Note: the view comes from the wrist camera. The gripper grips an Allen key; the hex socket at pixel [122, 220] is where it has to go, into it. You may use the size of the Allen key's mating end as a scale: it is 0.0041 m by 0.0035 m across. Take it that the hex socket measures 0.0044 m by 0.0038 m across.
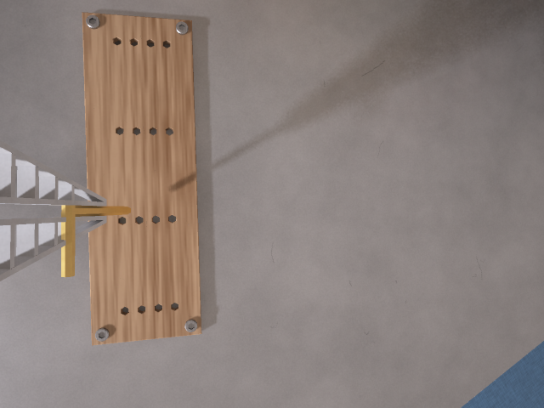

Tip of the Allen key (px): (127, 210)
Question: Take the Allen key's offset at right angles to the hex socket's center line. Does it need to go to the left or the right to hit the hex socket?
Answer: left
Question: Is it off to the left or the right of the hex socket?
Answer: right
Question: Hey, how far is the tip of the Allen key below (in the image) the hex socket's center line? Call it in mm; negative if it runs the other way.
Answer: -5
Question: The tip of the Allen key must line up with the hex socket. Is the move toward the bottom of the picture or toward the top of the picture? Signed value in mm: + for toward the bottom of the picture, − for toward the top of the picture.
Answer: +5
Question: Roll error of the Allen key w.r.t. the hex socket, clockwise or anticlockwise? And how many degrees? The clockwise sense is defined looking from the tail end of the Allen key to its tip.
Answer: Hard to tell from this view: probably between 16° clockwise and 15° anticlockwise. A closer look or another angle would help.
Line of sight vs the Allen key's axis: 17°
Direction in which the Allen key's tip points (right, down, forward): [-0.07, 0.01, 1.00]
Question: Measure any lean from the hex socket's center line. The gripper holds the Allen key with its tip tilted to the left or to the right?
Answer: The tip is tilted to the right.
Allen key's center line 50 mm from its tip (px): (83, 211)
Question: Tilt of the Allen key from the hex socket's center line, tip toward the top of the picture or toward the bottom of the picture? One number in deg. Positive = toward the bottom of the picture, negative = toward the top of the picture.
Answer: 0
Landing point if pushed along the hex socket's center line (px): (131, 210)
